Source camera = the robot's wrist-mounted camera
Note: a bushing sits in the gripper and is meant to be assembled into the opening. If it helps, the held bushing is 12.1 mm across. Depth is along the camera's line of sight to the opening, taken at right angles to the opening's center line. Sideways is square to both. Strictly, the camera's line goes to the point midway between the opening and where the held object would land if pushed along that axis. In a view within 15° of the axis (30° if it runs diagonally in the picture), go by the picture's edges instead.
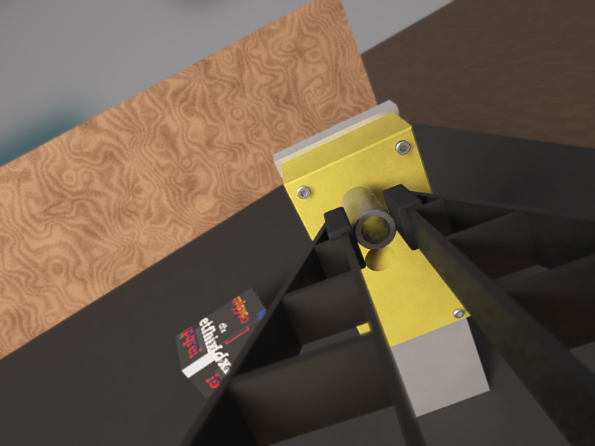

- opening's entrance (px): [379, 258]
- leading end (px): [358, 203]
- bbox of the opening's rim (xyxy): [364, 245, 394, 271]
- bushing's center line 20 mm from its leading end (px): [368, 219]
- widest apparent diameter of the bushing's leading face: 34 px
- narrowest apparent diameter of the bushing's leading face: 32 px
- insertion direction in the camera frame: [-0.09, -0.46, 0.88]
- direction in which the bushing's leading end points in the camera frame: [-0.01, -0.29, 0.96]
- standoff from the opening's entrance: 8.2 mm
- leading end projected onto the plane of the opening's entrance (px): [353, 193]
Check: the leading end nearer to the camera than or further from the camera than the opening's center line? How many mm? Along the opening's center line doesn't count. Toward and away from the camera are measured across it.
32.0 mm nearer
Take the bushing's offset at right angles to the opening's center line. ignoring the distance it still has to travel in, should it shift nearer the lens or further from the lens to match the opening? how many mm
further from the lens, 32.0 mm
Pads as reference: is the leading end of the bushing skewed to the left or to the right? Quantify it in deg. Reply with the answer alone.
0 degrees
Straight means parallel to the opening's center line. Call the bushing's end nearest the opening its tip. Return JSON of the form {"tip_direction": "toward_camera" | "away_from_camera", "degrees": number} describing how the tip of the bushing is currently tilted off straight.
{"tip_direction": "away_from_camera", "degrees": 12}
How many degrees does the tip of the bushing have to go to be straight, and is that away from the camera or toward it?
12°, toward the camera
